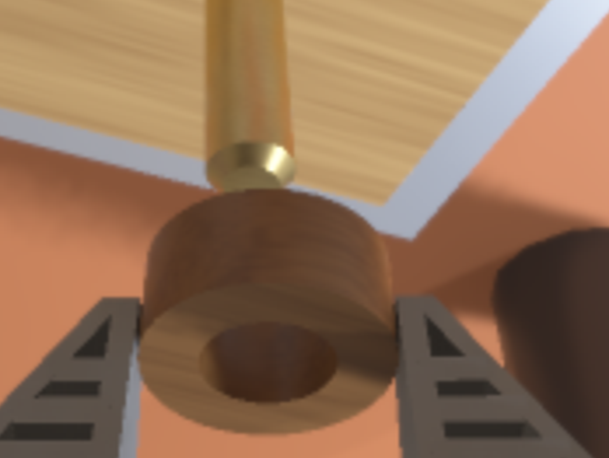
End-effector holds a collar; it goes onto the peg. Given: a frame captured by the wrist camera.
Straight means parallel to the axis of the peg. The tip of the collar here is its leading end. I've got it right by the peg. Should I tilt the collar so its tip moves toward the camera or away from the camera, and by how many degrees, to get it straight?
Tip toward the camera, 3°
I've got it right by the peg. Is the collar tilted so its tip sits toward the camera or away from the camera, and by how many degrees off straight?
Tip away from the camera, 3°
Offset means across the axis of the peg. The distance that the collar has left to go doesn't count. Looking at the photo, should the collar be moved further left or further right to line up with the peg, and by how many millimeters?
Further left, 1 mm
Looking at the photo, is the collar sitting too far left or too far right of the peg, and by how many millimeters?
Too far right, 1 mm
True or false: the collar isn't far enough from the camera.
True
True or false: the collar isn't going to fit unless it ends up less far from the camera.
False
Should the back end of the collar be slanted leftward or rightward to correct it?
It should be slanted rightward.
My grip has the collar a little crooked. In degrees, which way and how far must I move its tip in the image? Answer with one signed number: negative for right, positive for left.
2°
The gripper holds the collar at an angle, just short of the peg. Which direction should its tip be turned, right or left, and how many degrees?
Left, 2 degrees
